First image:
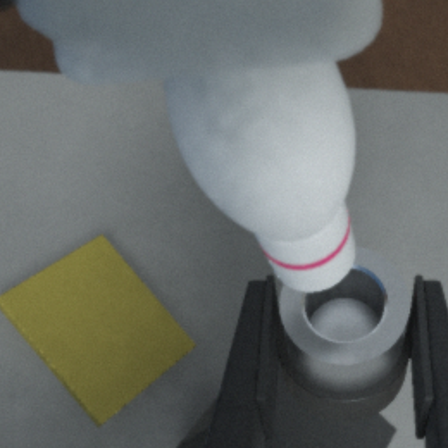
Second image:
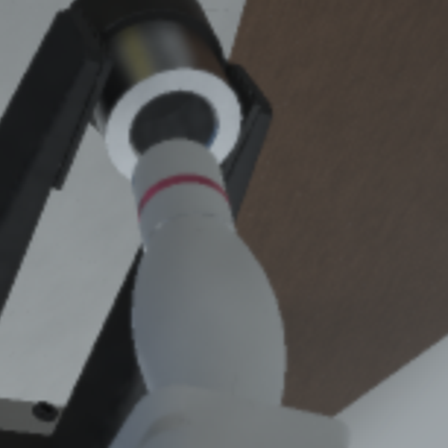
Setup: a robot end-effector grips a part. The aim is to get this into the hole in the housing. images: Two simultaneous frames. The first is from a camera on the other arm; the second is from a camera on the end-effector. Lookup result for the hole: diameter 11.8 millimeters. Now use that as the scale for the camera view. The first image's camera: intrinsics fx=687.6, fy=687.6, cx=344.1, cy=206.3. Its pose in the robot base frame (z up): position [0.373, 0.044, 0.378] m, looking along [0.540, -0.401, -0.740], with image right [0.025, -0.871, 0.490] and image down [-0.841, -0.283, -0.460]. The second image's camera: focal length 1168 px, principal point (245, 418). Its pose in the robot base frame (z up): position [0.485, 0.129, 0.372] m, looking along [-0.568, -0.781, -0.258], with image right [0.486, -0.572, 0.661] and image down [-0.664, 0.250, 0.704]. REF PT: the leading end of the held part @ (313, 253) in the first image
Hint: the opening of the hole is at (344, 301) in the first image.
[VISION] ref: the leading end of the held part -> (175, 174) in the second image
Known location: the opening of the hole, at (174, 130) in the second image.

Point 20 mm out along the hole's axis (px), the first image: (344, 232)
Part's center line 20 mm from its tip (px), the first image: (283, 173)
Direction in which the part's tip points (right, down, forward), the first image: [0.12, 0.48, 0.87]
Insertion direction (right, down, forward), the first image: [0.00, 0.54, 0.84]
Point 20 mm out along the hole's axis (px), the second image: (215, 223)
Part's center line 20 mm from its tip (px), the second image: (197, 281)
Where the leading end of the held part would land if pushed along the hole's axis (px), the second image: (151, 116)
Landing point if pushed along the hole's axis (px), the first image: (316, 294)
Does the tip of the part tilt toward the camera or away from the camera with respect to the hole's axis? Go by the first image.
Away
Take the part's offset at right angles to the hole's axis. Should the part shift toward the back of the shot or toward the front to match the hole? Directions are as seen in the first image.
Toward the front
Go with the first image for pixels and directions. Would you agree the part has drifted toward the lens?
No
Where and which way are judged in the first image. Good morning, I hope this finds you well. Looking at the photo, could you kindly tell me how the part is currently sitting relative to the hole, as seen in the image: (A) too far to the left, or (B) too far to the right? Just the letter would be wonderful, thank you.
A
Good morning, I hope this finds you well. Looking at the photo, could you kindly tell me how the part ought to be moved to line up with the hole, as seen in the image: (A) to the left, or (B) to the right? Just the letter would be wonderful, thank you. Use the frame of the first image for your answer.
B
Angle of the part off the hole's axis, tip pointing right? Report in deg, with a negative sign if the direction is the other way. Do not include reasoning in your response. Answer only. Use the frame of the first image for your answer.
+7
